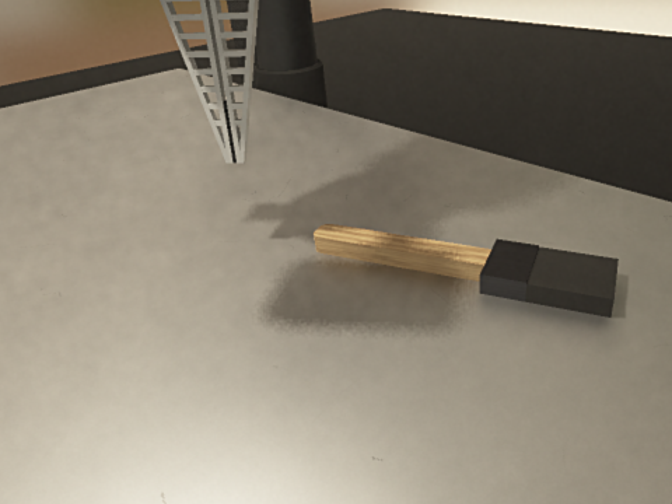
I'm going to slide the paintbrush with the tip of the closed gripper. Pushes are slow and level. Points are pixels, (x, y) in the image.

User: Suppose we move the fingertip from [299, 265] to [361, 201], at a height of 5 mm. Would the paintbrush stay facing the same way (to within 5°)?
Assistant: No.
